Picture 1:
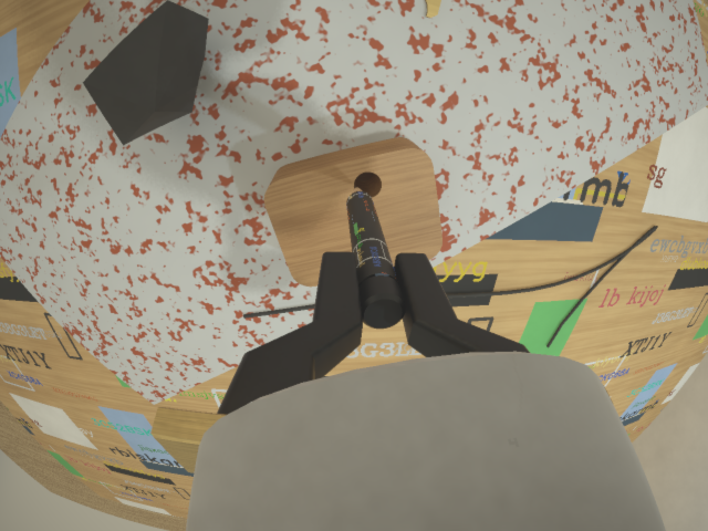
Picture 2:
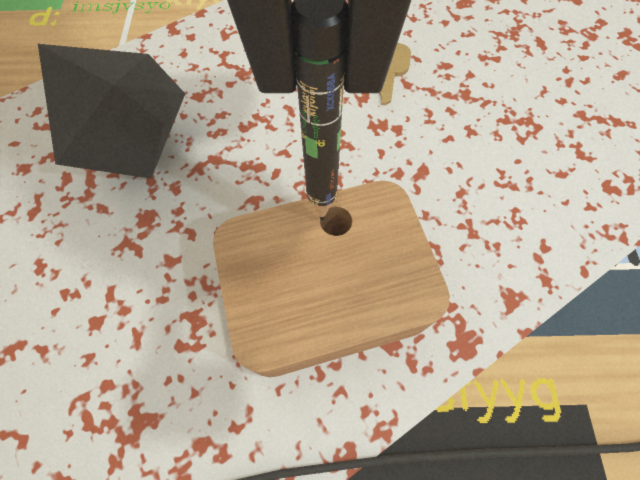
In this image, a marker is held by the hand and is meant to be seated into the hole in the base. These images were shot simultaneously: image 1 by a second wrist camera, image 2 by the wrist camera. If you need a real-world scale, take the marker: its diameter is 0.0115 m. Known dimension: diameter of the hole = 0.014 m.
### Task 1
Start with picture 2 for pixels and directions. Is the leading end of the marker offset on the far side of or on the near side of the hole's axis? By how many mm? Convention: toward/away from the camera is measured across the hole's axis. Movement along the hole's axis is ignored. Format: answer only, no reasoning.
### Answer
0.5 mm to the near side
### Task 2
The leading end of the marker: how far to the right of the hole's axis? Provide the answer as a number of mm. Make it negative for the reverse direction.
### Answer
-6.0
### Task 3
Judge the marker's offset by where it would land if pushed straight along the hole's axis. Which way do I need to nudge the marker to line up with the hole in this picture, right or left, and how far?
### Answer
Right, 6.0 mm
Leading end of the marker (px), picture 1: (356, 187)
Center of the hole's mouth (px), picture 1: (367, 185)
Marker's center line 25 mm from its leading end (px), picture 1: (360, 205)
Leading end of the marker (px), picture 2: (322, 219)
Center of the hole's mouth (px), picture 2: (336, 221)
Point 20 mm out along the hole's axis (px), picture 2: (337, 198)
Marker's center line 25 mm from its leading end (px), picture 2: (321, 188)
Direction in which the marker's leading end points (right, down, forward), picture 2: [0.01, 0.39, 0.92]
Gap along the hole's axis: 2.4 mm
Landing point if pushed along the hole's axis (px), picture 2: (322, 221)
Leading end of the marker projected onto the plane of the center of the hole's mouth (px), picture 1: (355, 185)
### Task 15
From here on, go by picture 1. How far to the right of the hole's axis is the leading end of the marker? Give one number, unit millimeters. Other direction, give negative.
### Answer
-5.8
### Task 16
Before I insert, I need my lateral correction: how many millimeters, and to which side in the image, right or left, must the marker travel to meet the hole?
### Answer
5.8 mm, right
